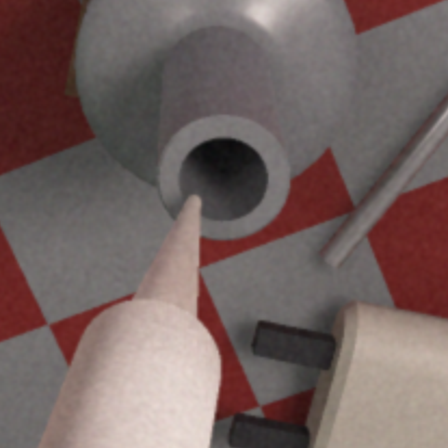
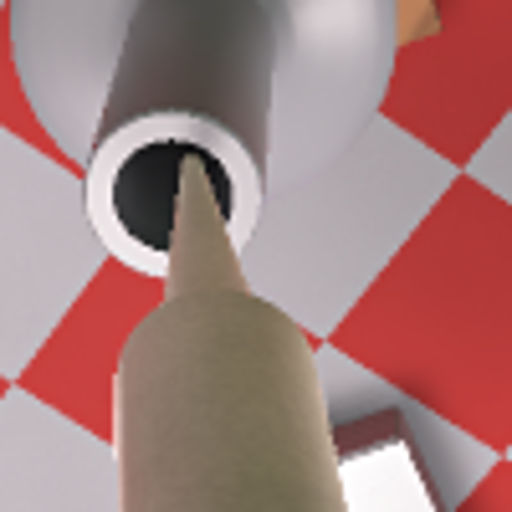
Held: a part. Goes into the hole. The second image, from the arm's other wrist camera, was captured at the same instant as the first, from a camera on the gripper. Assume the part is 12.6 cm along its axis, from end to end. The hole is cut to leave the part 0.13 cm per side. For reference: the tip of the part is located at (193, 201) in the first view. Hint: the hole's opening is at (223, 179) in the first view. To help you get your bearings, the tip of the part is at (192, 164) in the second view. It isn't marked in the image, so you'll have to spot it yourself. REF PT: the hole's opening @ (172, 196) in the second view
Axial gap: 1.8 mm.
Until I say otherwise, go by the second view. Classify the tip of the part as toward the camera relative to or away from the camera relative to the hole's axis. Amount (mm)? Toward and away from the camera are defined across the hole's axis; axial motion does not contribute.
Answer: Toward, 4 mm

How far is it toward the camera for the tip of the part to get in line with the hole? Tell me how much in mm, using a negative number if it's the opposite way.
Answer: -4

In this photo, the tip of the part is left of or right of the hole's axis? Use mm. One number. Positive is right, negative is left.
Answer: 1

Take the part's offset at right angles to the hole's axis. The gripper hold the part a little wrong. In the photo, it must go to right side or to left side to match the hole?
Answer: Left side

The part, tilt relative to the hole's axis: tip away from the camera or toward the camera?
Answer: Away

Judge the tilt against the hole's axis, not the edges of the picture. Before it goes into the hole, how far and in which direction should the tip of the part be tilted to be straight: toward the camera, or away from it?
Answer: 3° toward the camera

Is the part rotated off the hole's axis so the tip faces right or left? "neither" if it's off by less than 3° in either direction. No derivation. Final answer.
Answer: Left

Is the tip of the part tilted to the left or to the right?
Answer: The tip is tilted to the left.
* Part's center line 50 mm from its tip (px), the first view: (144, 380)
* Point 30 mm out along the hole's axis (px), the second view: (148, 336)
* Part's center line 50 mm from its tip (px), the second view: (218, 400)
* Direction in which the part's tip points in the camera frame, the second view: [-0.14, -0.27, 0.95]
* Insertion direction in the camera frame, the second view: [-0.05, -0.30, 0.95]
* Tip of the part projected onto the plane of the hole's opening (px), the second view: (193, 157)
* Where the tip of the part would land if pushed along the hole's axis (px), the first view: (193, 196)
